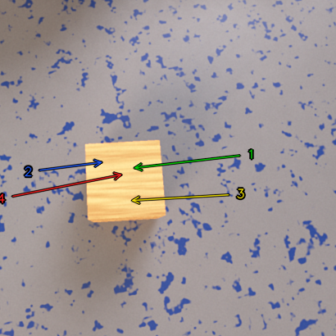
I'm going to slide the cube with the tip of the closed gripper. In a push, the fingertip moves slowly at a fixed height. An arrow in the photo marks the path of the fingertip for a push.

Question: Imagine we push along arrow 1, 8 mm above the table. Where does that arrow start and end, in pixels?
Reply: From (239, 155) to (135, 167)

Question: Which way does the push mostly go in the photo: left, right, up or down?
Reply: left

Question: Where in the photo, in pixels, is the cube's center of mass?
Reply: (124, 184)

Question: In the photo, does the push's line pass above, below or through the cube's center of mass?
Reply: Above it

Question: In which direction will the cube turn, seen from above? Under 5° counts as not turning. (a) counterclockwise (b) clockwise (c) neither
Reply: a
